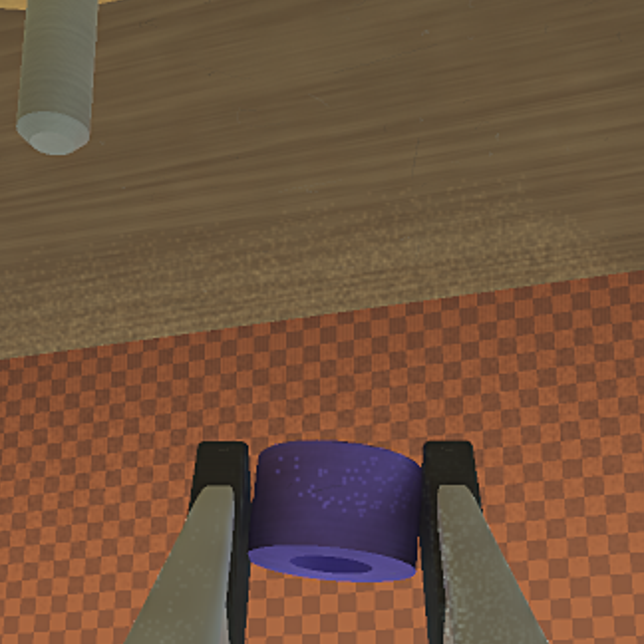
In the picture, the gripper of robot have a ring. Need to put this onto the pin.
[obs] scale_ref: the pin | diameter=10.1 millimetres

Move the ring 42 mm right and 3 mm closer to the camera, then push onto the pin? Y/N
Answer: No. That move goes the wrong way. Tilt the ring's tail end 6° right, pivoting on its leading end. Shift the ring 42 mm left and 3 mm closer to the camera. Then guide it straight on.
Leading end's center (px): (341, 465)
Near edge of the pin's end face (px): (50, 132)
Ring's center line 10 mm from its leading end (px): (334, 534)
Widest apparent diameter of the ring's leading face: 166 px
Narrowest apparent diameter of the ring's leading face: 46 px
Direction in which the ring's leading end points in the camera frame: [0.08, -0.95, 0.29]
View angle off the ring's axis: 74°
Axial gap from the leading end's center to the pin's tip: 46 mm
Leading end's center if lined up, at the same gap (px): (29, 449)
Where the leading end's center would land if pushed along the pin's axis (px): (339, 175)
